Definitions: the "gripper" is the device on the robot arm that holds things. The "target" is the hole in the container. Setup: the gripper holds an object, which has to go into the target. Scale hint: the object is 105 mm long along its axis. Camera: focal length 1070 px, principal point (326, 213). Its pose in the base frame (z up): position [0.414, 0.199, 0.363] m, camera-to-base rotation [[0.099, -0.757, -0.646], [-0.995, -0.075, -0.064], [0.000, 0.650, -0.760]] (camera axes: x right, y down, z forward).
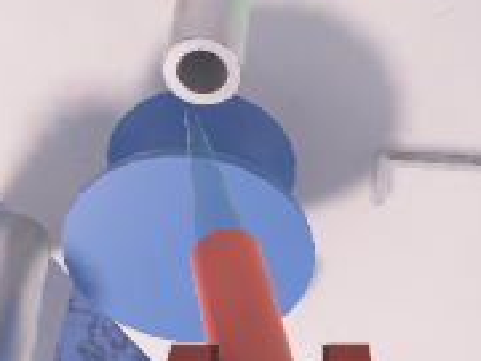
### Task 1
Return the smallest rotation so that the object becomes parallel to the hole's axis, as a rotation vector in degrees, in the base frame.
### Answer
[-12, -7, 0]
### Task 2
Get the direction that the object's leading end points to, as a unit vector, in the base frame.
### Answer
[-0.13, 0.21, -0.97]
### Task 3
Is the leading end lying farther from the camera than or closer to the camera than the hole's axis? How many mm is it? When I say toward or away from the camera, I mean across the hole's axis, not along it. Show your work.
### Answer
Leading end at (189, 110), hole at (202, 72)
Gap along the axis ≈ 10.6 mm
Pushed straight in, it lands at (194, 82)
Its miss has a component of 11.3 px farther from the camera
Scale that way ≈ 3.86 px/mm
Offset = 11.3 / 3.86 = 2.9 mm
Final answer: Farther, 2.9 mm
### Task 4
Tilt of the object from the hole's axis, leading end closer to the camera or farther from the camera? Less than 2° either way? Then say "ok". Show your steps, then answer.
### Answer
Leading end at (189, 110)
50 mm back along its center line: (223, 247)
If it were straight, that would be at (161, 275)
The difference has a component of 31.2 px closer to the camera
At about 4.2 px/mm, that's 31.2 / 4.2 = 7.4 mm
Its tail end leans asin(7.4 / 50) = 9° that way, so its leading end points farther from the camera
Final answer: Farther
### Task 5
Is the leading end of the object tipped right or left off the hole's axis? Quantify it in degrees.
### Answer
Left, 11°
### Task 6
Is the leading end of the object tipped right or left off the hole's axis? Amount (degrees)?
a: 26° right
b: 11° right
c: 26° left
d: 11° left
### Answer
d
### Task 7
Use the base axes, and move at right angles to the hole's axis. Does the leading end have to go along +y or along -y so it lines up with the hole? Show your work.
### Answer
Move right ≈ 1.3 mm, along [-0.11, -0.99, 0.00]
Move farther from the camera ≈ -2.9 mm, along [-0.99, 0.11, 0.00]
y: 1.3 × -0.99 + -2.9 × 0.11 = -1.6 mm
Final answer: -y
